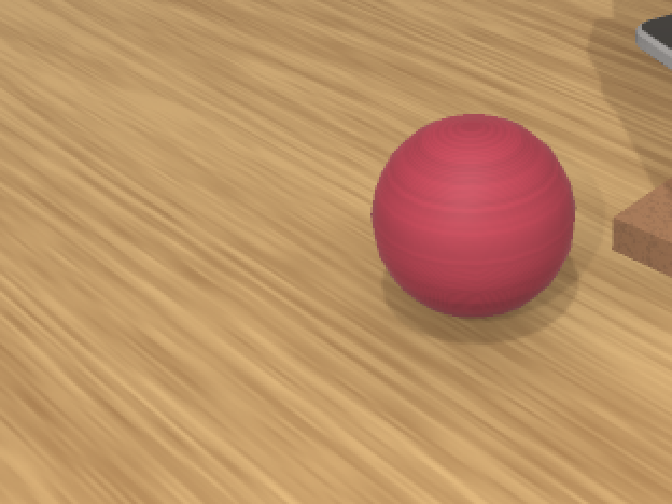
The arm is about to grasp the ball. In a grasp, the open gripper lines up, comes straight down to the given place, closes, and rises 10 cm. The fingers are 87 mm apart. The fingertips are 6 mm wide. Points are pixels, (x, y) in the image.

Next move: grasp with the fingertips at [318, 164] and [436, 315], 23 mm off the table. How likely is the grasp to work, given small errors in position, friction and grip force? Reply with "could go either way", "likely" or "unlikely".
unlikely
